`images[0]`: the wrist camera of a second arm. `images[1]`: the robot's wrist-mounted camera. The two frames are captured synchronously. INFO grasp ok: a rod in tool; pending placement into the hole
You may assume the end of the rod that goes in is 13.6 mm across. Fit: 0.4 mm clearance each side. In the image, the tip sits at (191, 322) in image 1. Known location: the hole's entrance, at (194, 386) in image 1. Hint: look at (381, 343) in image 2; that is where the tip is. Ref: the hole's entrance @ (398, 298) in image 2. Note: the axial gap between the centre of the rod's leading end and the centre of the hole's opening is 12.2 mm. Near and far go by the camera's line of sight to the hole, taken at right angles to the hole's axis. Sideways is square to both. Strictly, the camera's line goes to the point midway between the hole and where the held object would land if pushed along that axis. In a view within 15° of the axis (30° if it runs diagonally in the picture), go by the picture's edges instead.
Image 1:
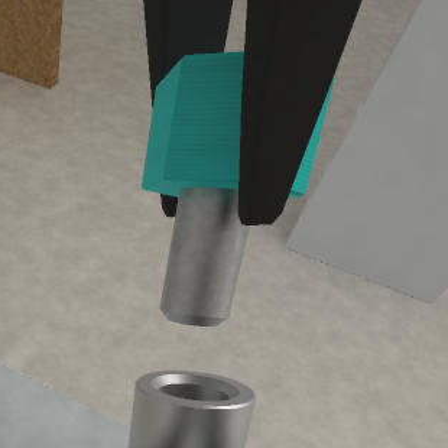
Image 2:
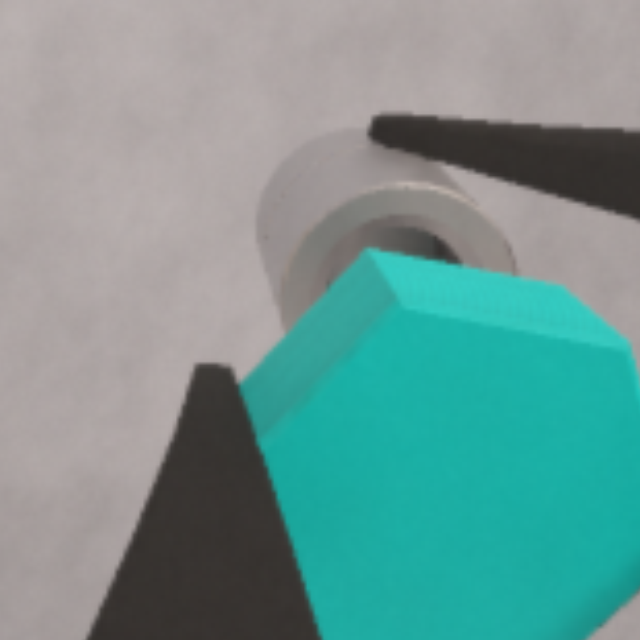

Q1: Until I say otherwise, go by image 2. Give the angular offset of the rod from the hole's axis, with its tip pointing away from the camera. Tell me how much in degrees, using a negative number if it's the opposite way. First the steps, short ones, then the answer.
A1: Tip at (381, 343)
30 mm back along its center line: (436, 450)
If it were straight, that would be at (450, 478)
The difference has a component of 30.8 px toward the camera
At about 12.66 px/mm, that's 30.8 / 12.66 = 2.4 mm
Its back end leans asin(2.4 / 30) = 5° that way, so its tip points away from the camera
Answer: 5
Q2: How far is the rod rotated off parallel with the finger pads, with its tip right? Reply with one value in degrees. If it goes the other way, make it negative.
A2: 5
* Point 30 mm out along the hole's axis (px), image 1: (220, 226)
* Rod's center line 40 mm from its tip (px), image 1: (239, 84)
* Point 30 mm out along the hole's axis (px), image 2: (465, 408)
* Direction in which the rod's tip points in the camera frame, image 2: [0.12, -0.23, 0.97]
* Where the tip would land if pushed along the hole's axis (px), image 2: (361, 303)
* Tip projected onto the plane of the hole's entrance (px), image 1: (182, 381)
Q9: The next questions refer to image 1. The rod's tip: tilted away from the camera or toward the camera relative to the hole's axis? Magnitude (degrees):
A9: Toward, 4°
